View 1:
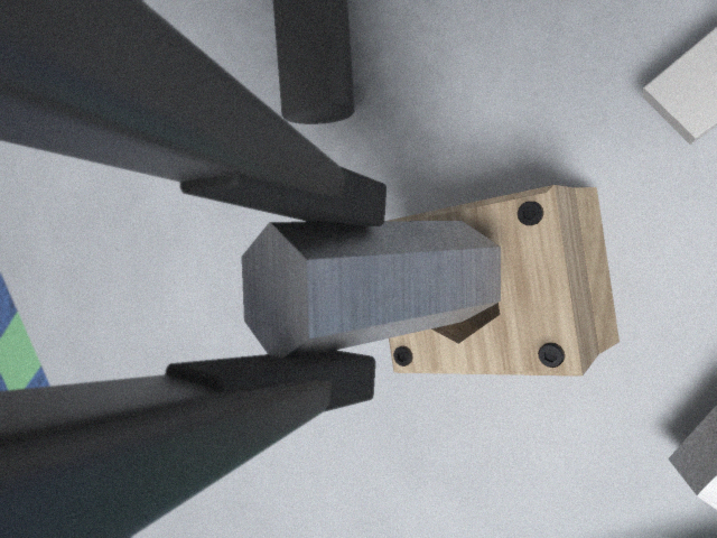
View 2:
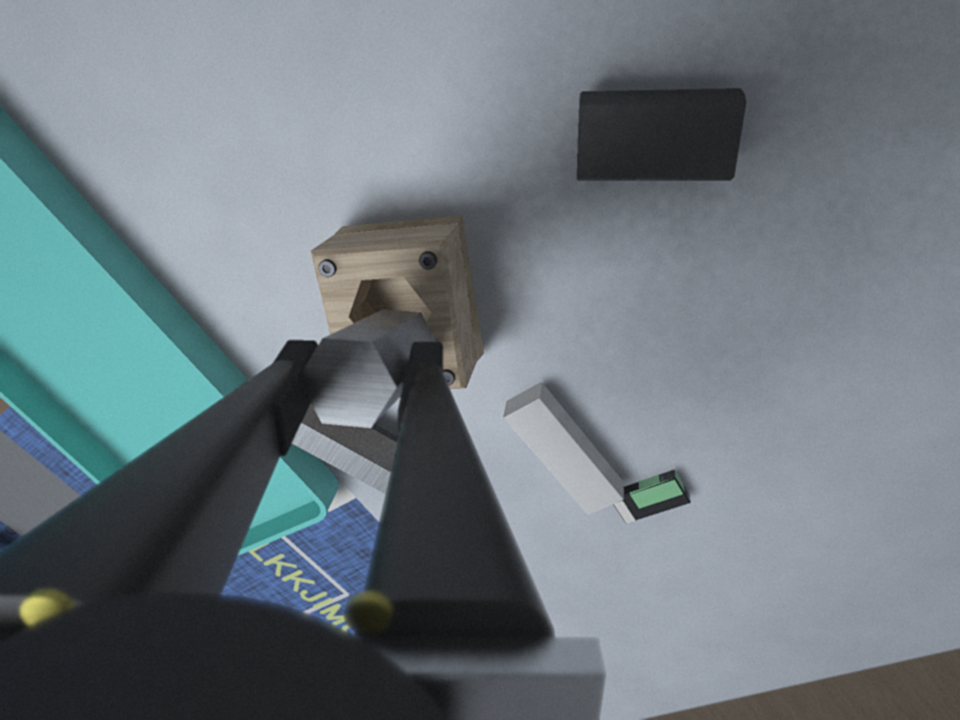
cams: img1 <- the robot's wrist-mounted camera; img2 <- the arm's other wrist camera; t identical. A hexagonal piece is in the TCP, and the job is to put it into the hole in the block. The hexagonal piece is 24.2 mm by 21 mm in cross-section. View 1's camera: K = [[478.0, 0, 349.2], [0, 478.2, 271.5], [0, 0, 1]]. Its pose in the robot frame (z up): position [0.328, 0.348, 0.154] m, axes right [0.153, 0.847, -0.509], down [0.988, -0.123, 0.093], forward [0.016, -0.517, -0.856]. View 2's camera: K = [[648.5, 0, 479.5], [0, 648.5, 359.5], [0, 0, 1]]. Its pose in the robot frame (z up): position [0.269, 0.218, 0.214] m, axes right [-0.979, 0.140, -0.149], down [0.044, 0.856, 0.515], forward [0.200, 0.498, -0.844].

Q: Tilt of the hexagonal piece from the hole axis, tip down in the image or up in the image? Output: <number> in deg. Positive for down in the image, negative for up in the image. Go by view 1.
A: 5

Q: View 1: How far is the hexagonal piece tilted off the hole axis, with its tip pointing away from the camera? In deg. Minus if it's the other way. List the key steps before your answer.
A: Tip at (461, 271)
50 mm back along its center line: (283, 292)
If it were straight, that would be at (330, 305)
The difference has a component of 47.4 px farther from the camera
At about 4.49 px/mm, that's 47.4 / 4.49 = 10.6 mm
Its rear end leans asin(10.6 / 50) = 12° that way, so its tip points closer to the camera
Final answer: -12

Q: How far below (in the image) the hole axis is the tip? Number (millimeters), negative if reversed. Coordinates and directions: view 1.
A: -3.7

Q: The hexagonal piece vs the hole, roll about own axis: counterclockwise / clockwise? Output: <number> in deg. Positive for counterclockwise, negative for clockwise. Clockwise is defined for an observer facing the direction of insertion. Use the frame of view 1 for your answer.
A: -8

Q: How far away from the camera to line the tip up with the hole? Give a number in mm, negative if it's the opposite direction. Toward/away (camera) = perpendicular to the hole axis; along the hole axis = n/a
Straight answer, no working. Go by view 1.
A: 8.0

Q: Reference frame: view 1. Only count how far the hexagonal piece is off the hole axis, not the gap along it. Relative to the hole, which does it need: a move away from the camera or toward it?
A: away
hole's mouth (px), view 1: (450, 290)
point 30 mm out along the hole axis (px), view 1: (389, 310)
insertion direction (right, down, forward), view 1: [0.60, -0.11, 0.80]
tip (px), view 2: (401, 343)
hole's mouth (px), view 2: (389, 314)
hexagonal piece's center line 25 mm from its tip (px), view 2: (378, 359)
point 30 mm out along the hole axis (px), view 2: (358, 352)
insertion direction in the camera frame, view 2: [0.16, -0.42, 0.89]
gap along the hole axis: 7.4 mm
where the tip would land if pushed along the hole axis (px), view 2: (407, 334)
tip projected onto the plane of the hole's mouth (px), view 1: (474, 268)

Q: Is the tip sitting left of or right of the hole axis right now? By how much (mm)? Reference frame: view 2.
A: 5.8 mm right

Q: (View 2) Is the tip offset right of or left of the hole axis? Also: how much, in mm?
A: 5.8 mm right
